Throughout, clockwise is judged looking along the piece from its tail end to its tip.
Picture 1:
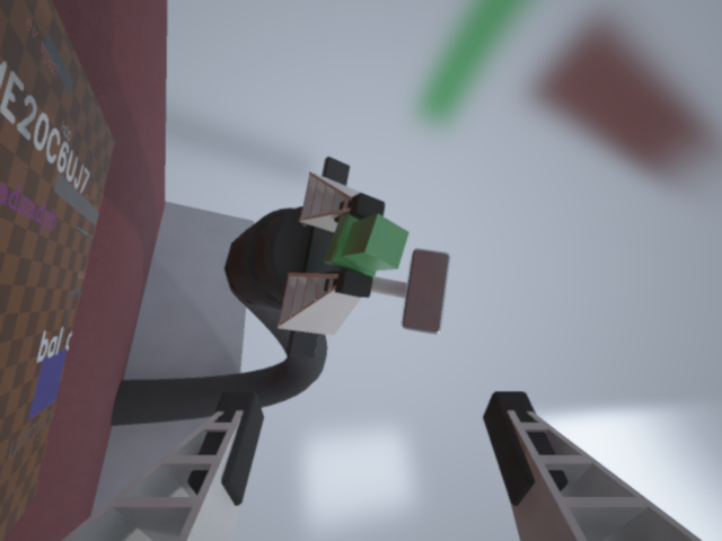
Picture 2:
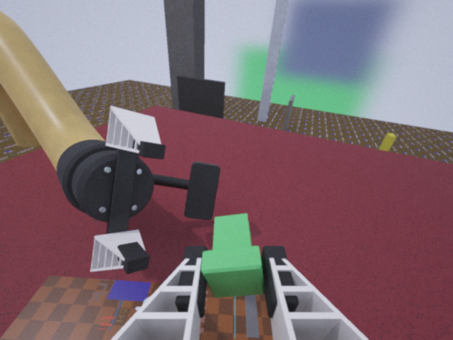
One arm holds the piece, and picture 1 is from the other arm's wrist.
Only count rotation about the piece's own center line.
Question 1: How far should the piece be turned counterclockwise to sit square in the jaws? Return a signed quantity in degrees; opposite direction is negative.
-9.7
